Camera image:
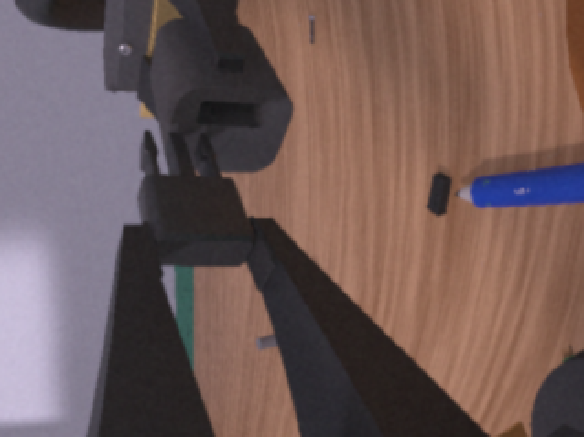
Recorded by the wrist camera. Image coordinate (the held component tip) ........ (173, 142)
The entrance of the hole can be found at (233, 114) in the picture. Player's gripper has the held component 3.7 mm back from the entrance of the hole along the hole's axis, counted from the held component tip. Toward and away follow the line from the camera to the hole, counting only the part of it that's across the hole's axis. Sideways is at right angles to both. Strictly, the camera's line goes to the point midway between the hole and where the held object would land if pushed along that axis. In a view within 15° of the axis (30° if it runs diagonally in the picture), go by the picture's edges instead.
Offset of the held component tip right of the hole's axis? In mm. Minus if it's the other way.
-18.1
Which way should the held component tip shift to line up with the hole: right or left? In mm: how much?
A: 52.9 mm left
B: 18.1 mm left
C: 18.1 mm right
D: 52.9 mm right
C
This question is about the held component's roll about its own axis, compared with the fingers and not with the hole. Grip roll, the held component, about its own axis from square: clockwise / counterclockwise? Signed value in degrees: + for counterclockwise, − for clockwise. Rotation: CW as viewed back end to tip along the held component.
0.0
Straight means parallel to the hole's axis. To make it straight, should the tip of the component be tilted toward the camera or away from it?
The tip should be tilted 3.3° toward the camera.
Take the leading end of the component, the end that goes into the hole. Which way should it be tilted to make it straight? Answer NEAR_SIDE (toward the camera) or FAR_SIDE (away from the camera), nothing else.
NEAR_SIDE
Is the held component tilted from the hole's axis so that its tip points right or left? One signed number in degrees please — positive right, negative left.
-3.5
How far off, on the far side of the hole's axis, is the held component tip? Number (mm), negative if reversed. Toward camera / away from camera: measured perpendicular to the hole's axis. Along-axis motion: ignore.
0.2
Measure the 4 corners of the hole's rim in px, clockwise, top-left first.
(200, 100), (270, 105), (263, 128), (195, 124)
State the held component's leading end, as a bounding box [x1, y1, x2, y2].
[139, 129, 206, 154]
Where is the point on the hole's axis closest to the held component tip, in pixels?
(236, 123)
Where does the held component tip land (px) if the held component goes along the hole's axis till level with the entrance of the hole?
(171, 134)
